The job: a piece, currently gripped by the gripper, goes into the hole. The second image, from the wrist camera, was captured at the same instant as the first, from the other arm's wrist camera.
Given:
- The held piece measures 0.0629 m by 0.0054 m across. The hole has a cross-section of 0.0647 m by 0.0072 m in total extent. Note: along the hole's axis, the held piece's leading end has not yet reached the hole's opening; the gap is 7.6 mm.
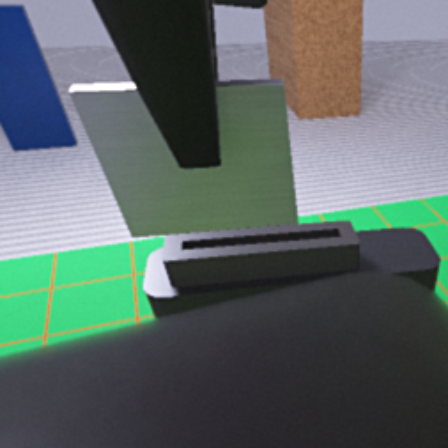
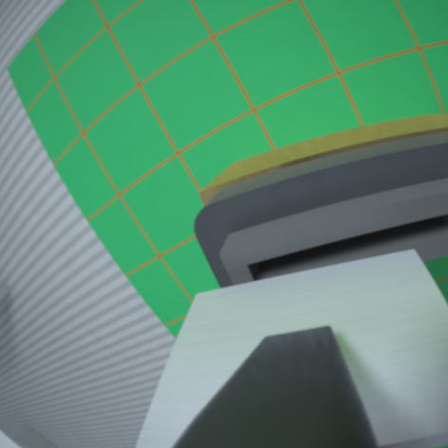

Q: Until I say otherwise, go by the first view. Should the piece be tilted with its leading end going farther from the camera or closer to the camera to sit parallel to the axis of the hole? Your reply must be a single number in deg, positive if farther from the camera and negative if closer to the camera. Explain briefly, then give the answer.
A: If it were straight, the piece would be seen about 62° from end-on
It's seen about 59° from end-on
Its rear end leans 62 - 59 = 3° closer to the camera, so its leading end points farther from the camera
=> -3
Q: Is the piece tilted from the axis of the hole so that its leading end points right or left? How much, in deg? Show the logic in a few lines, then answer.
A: Leading end at (218, 227)
20 mm back along its center line: (205, 178)
If it were straight, that would be at (207, 177)
The difference has a component of 2.1 px left
At about 2.9 px/mm, that's 2.1 / 2.9 = 0.7 mm
Its rear end leans asin(0.7 / 20) = 2° that way, so its leading end points right
=> 2 degrees right
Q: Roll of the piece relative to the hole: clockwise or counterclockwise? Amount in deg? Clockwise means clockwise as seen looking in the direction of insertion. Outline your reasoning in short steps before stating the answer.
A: Across its leading end, its midline runs from (133, 234) to (298, 220)
Matched to the hole, that would run from (132, 236) to (297, 218)
So it's rolled about 2° clockwise
=> 2 degrees clockwise
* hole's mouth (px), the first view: (263, 238)
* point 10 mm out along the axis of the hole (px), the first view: (260, 216)
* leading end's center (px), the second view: (302, 279)
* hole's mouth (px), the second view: (356, 247)
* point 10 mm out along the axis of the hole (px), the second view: (363, 263)
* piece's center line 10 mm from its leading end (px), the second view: (302, 302)
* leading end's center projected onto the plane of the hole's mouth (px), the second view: (301, 266)
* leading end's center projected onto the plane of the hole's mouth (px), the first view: (221, 244)
